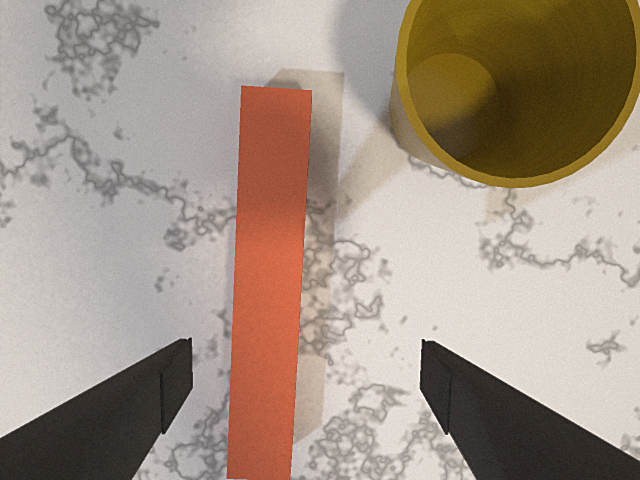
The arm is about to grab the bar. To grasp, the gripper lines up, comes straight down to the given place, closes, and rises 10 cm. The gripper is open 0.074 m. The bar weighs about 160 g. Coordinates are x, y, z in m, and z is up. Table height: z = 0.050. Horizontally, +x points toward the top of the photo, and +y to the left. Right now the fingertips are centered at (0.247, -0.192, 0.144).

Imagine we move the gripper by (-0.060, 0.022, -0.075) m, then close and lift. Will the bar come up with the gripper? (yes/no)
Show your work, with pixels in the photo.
Open fingertips: (195, 413) and (336, 413)
Their height above the table: 0.019 m
Way in: clear.
The fingers overlap it by 0.011 m from their tips.
Width at the pads: 0.032 m
Once gripped, the pads press on it head-on.
Weight: about 160 g
Center of mass: (270, 287), 0.066 m horizontally from the middle of where it's gripped
The pads can hold that.
Answer: yes

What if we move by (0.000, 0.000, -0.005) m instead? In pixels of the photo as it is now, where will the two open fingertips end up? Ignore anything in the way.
(197, 356) and (416, 357)

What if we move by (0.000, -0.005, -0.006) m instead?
(213, 354) and (430, 356)

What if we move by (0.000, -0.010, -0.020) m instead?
(235, 340) and (432, 341)

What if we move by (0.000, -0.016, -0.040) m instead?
(257, 323) and (431, 324)

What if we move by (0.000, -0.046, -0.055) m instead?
(327, 312) and (486, 313)

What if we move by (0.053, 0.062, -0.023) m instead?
(31, 197) and (238, 200)

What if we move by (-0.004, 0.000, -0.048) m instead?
(224, 325) and (390, 326)
